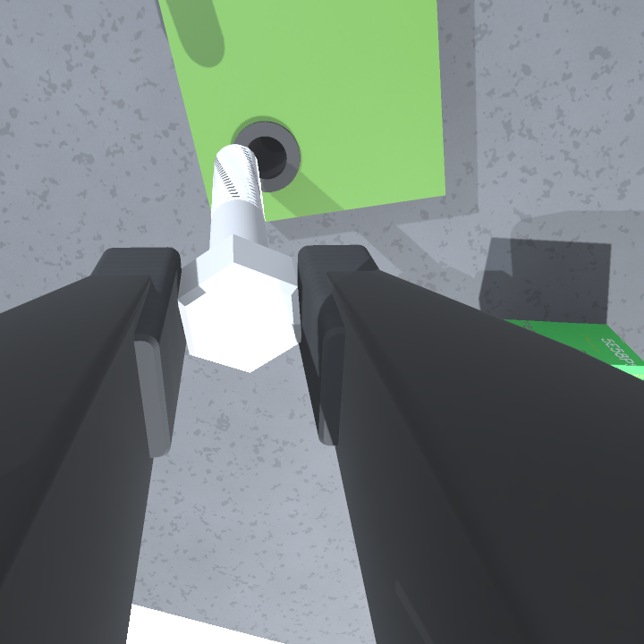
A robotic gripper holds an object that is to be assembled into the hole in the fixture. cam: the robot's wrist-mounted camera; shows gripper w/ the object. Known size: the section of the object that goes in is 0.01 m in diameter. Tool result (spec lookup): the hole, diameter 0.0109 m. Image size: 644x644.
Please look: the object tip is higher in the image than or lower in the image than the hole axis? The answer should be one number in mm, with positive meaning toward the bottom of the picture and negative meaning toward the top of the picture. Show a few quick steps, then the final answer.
Tip at (235, 164), hole at (265, 158)
Gap along the axis ≈ 18.5 mm
Pushed straight in, it lands at (245, 150)
Its miss has a component of 8.0 px toward the top of the picture
Scale that way ≈ 3.97 px/mm
Offset = 8.0 / 3.97 = 2.0 mm
So: -2.0
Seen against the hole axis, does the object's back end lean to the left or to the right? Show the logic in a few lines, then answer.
Tip at (235, 164)
50 mm back along its center line: (240, 272)
If it were straight, that would be at (188, 234)
The difference has a component of 46.4 px to the right
At about 6.63 px/mm, that's 46.4 / 6.63 = 7.0 mm
Its back end leans asin(7.0 / 50) = 8° that way, so its tip points to the left
So: Right
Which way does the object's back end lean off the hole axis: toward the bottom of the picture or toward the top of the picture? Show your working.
Tip at (235, 164)
50 mm back along its center line: (240, 272)
If it were straight, that would be at (188, 234)
The difference has a component of 40.1 px toward the bottom of the picture
At about 6.3 px/mm, that's 40.1 / 6.3 = 6.4 mm
Its back end leans asin(6.4 / 50) = 7° that way, so its tip points toward the top of the picture
So: Down
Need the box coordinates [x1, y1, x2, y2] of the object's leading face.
[214, 143, 257, 185]
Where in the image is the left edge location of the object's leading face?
(214, 165)
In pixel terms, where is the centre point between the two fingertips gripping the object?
(241, 295)
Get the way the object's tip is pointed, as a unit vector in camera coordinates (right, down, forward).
[-0.14, -0.57, 0.81]
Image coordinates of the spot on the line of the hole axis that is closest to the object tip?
(258, 173)
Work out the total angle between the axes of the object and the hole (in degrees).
11
